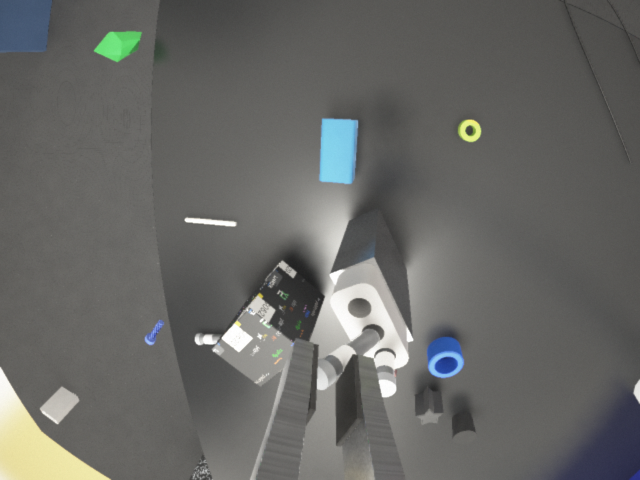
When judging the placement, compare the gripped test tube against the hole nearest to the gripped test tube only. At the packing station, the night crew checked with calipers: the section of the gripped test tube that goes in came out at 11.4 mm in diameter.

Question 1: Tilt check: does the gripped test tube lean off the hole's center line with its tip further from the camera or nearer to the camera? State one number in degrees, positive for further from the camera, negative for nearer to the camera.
8

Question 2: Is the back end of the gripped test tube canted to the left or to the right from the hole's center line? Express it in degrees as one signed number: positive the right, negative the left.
-29

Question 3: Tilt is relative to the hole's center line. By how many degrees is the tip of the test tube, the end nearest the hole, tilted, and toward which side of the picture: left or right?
29° to the right
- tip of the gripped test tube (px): (372, 337)
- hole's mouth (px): (372, 333)
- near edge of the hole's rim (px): (373, 324)
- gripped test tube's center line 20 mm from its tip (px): (351, 352)
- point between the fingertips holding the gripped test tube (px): (327, 365)
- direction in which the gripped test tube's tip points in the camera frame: [0.64, -0.17, 0.75]
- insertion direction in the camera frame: [0.19, -0.37, 0.91]
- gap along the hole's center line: 2.7 mm
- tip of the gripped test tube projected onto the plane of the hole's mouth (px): (372, 334)
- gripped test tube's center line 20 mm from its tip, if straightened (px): (369, 360)
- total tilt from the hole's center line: 30 deg
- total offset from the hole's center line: 0.8 mm
